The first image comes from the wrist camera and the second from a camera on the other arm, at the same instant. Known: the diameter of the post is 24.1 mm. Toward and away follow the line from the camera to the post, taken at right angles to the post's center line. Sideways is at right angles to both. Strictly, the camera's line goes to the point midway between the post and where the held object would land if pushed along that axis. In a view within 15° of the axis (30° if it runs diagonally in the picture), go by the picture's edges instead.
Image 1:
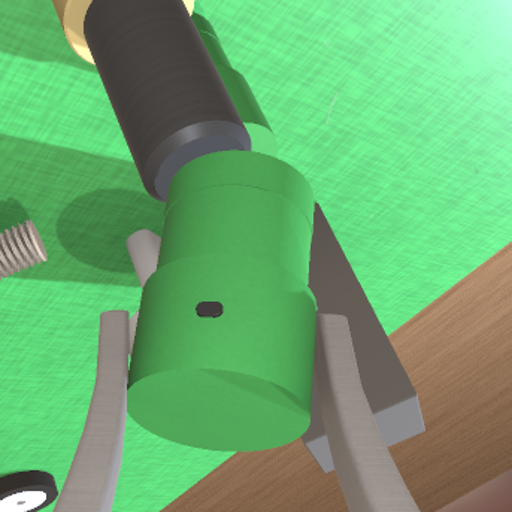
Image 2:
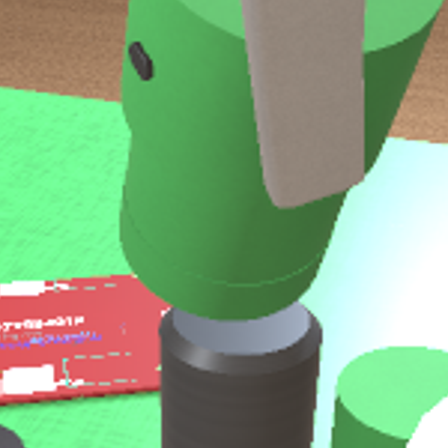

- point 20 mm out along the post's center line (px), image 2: (245, 188)
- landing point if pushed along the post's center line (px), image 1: (221, 160)
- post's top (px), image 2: (241, 317)
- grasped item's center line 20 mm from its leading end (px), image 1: (230, 282)
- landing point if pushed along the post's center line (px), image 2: (220, 303)
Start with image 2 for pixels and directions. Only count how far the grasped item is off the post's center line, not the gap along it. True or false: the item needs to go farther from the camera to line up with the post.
False
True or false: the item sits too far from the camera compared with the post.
True
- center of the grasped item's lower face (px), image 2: (221, 236)
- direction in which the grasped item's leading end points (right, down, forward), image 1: [0.14, -0.87, 0.46]
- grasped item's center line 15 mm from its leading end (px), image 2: (240, 163)
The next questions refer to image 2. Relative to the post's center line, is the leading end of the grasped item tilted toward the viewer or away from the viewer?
away
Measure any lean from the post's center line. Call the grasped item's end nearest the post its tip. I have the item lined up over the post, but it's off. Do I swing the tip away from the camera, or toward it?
Toward the camera.
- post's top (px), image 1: (200, 171)
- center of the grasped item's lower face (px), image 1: (240, 200)
